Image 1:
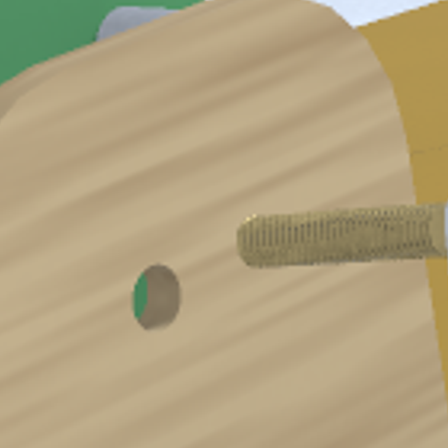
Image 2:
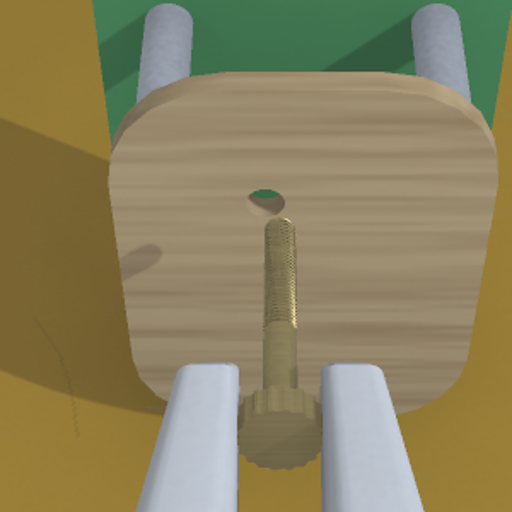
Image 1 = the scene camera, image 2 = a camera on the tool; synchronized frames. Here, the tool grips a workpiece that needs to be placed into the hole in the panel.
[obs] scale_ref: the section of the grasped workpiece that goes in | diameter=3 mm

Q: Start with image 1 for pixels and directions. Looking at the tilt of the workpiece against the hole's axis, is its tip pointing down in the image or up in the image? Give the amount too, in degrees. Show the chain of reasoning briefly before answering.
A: Tip at (253, 242)
10 mm back along its center line: (384, 233)
If it were straight, that would be at (389, 257)
The difference has a component of 22.9 px up in the image
At about 18.31 px/mm, that's 22.9 / 18.31 = 1.3 mm
Its rear end leans asin(1.3 / 10) = 7° that way, so its tip points down in the image
Answer: down, 7 degrees
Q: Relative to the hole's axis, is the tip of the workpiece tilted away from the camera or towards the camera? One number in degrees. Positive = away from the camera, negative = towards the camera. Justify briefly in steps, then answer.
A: If it were straight, the workpiece would be seen about 48° from end-on
It's seen about 45° from end-on
Its rear end leans 48 - 45 = 3° towards the camera, so its tip points away from the camera
Answer: 3
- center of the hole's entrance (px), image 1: (156, 298)
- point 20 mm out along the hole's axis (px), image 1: (426, 331)
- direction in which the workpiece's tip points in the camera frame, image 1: [-0.82, 0.02, 0.58]
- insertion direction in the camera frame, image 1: [-0.84, -0.11, 0.54]
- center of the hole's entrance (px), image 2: (265, 203)
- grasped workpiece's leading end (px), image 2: (280, 228)
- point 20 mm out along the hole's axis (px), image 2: (263, 360)
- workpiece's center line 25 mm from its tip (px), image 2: (280, 421)
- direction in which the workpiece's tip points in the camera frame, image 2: [0.00, -0.67, 0.75]
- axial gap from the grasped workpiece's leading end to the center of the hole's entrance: 6.9 mm
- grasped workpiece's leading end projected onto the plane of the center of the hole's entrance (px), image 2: (280, 177)
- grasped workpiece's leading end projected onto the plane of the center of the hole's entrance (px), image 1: (164, 232)
